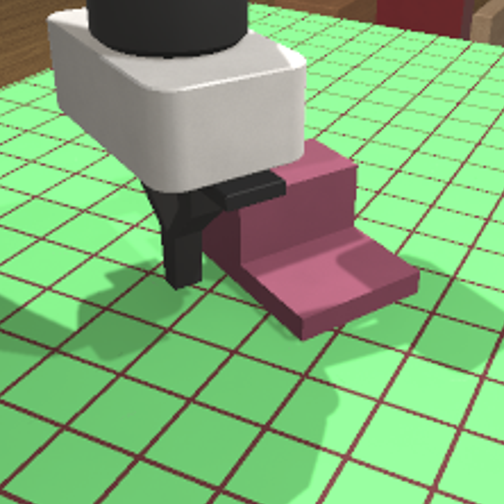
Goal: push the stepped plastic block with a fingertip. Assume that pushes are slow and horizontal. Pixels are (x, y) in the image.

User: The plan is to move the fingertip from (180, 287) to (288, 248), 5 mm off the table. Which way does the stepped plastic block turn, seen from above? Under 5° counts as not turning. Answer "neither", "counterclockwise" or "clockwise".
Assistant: neither
